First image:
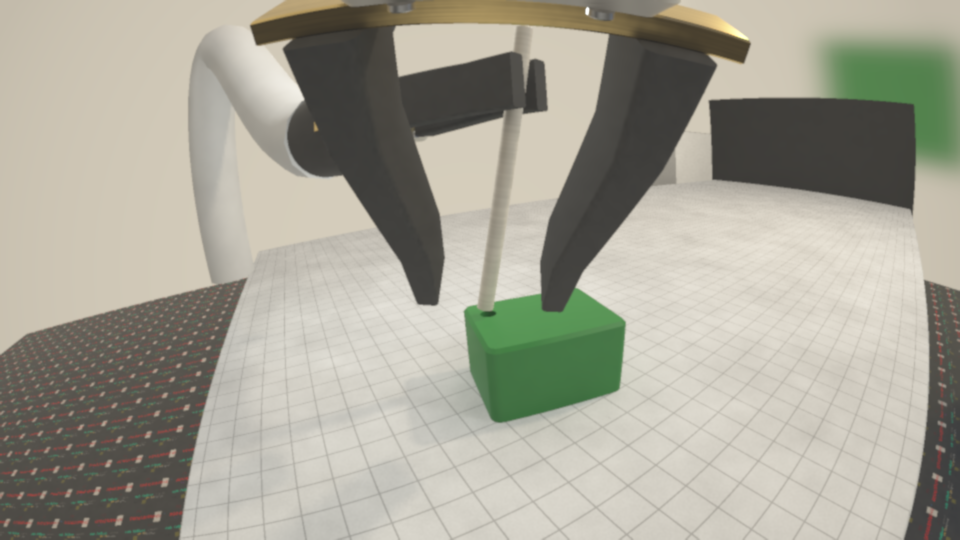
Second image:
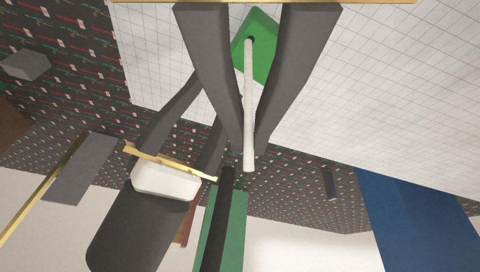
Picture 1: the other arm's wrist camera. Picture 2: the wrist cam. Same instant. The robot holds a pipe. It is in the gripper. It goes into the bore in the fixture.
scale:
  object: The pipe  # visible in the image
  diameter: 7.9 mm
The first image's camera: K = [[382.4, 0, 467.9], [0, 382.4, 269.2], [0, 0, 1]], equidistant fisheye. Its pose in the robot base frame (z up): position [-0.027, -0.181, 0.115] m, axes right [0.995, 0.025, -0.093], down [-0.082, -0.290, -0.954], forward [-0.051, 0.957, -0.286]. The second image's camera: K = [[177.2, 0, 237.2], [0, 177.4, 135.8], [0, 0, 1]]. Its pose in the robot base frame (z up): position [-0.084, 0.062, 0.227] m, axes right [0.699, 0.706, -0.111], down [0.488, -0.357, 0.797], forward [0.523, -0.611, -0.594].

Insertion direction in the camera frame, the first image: [0.09, 0.95, 0.29]
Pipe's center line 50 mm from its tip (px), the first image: (499, 208)
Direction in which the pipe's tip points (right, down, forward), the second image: [0.02, -0.91, 0.42]
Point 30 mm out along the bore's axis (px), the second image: (248, 55)
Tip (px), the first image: (485, 307)
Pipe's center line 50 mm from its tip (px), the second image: (248, 80)
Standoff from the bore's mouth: 4.5 mm
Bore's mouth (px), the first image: (488, 313)

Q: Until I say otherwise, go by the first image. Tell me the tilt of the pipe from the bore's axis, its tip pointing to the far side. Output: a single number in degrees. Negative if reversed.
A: 5

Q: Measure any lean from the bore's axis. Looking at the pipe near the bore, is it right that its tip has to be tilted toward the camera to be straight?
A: Yes

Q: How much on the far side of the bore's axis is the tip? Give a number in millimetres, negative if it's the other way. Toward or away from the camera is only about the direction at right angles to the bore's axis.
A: -2.1
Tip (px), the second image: (248, 42)
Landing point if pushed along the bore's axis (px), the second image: (248, 40)
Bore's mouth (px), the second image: (250, 39)
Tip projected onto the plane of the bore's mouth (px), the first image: (485, 315)

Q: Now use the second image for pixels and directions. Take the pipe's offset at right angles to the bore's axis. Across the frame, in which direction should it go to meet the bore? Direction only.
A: right

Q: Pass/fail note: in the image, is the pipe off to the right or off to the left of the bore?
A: Off to the left
